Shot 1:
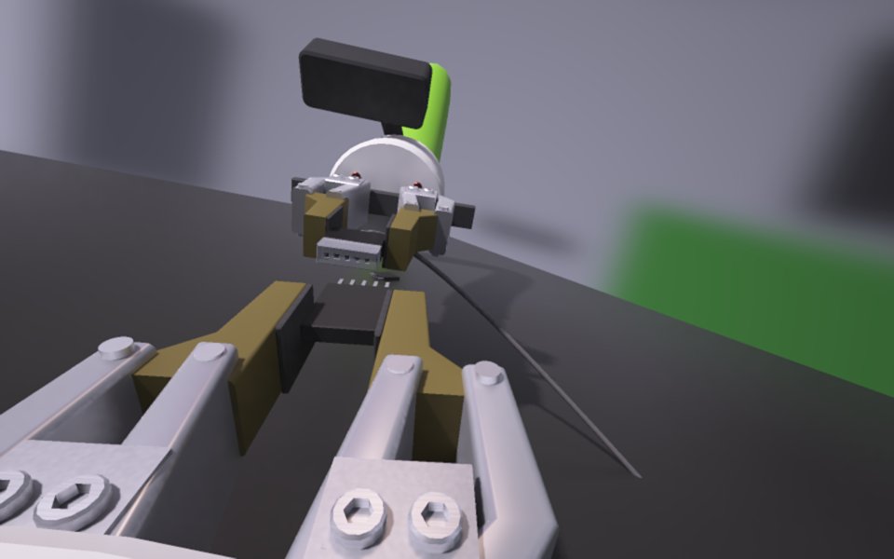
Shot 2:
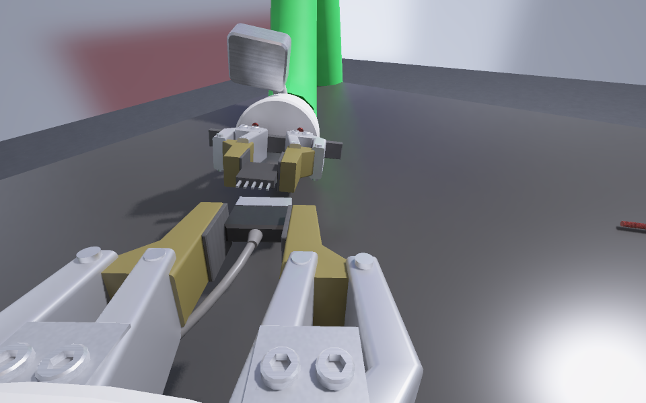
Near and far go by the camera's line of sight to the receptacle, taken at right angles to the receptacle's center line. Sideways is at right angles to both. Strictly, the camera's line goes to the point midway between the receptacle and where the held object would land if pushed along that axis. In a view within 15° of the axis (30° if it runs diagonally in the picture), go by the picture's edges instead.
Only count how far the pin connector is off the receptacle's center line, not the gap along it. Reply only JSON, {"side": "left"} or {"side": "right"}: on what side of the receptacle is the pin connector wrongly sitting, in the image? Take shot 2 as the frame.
{"side": "left"}
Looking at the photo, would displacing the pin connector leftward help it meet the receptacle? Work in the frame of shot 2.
No
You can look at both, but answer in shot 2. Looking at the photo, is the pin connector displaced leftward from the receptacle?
Yes
